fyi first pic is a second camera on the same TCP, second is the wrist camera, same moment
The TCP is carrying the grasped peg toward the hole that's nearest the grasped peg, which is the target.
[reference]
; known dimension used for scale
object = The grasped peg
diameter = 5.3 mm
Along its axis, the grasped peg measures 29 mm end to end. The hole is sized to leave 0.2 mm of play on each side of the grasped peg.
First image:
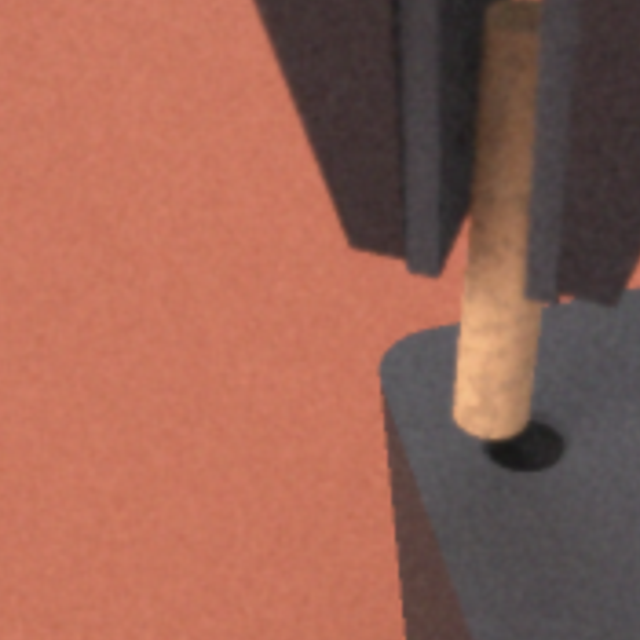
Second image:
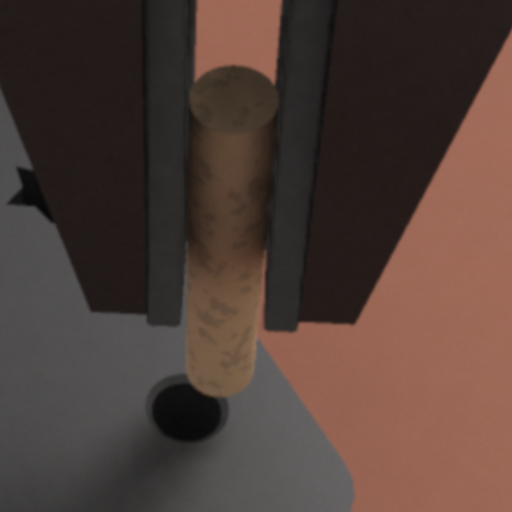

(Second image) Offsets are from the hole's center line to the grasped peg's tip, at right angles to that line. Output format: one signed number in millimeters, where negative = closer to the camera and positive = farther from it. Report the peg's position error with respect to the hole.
2
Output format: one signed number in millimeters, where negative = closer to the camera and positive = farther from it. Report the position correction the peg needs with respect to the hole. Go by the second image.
-2
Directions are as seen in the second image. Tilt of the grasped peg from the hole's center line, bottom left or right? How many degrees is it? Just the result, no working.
right, 4°
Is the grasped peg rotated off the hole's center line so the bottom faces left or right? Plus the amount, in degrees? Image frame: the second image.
right, 4°
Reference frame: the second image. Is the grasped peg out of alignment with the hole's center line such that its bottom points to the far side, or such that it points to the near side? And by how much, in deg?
far side, 5°
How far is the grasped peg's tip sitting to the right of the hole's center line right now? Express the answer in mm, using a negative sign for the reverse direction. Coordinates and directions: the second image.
2
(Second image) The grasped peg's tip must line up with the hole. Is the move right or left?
left
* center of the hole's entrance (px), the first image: [526, 440]
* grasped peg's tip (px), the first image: [491, 414]
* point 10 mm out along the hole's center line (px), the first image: [525, 332]
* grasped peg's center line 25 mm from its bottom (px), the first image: [525, 83]
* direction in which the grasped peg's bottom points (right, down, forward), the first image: [-0.07, 0.74, 0.67]
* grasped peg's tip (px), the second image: [219, 367]
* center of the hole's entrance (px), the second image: [187, 407]
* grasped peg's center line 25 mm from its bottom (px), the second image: [231, 147]
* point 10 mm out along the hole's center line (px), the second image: [200, 329]
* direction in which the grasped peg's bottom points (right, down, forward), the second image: [0.00, 0.43, 0.90]
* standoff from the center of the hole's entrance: 3 mm
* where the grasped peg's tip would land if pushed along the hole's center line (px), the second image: [214, 394]
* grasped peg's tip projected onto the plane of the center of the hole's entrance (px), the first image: [491, 450]
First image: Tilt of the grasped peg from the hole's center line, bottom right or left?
left
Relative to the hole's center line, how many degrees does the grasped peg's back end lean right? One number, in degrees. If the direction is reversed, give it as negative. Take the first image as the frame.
6
